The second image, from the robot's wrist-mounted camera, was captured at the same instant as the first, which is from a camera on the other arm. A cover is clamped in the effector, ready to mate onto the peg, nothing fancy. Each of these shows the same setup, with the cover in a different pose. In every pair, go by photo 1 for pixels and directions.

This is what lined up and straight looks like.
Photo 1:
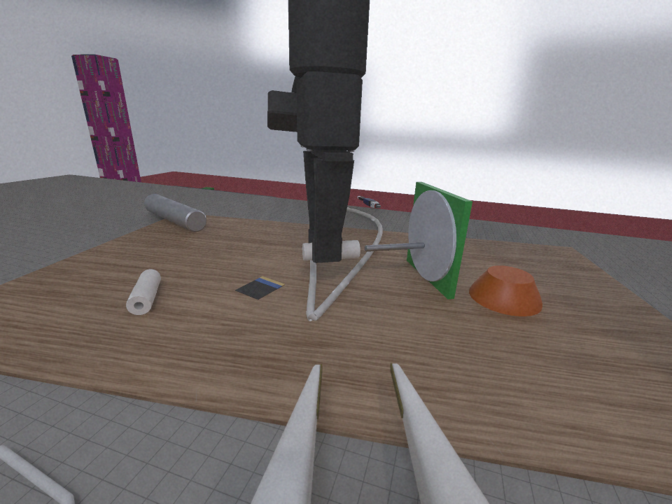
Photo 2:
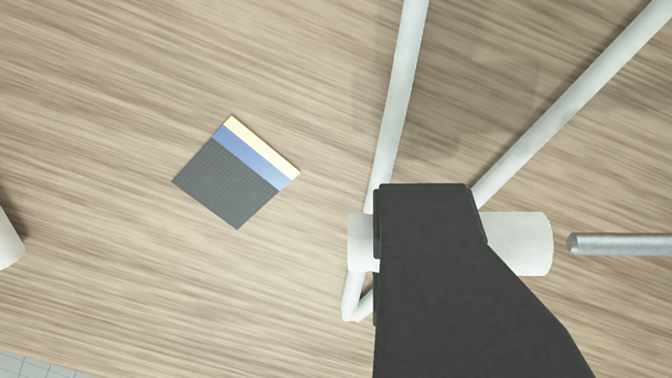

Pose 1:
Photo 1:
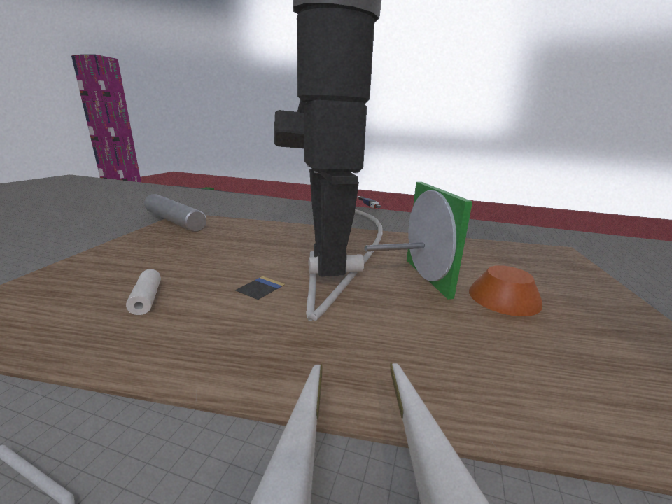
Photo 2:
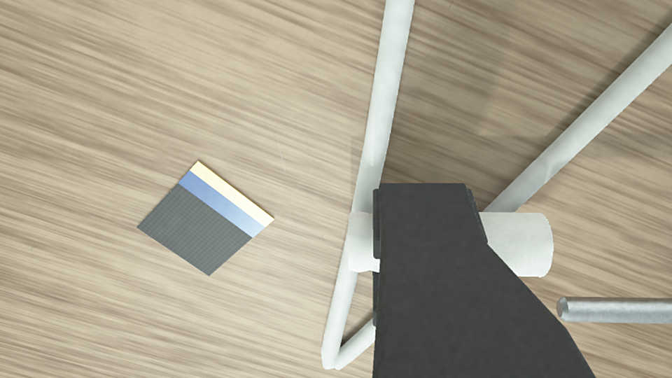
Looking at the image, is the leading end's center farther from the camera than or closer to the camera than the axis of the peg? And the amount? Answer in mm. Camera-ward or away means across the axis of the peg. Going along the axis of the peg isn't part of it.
Farther, 11.7 mm

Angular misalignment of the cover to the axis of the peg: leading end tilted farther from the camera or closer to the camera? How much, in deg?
Closer, 1°
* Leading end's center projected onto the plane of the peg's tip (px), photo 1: [362, 263]
